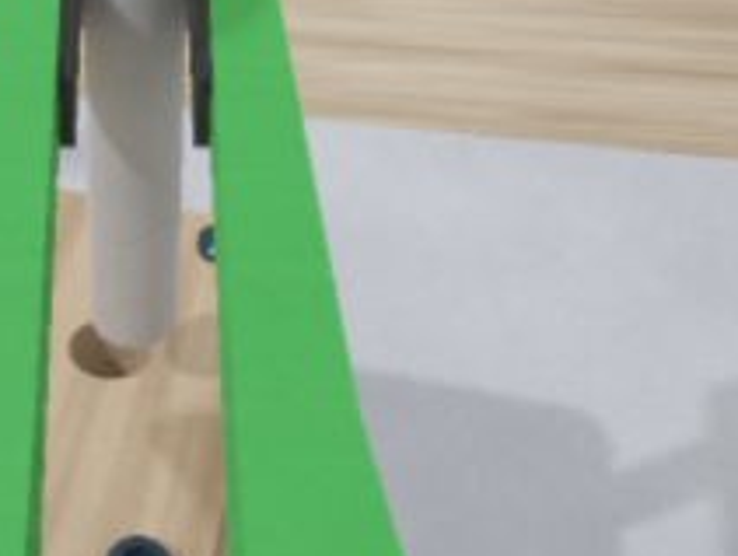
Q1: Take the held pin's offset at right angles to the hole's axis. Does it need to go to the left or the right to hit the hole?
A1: left
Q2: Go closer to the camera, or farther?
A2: Farther.
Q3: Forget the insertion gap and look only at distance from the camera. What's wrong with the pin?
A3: Too close to the camera.
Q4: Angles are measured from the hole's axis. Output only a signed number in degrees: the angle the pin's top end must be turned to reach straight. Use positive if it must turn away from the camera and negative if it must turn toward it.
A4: 12
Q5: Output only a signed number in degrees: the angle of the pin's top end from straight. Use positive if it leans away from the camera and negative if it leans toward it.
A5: -12
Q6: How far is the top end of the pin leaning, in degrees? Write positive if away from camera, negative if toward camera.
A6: -12°
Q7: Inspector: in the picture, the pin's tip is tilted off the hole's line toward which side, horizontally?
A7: Right
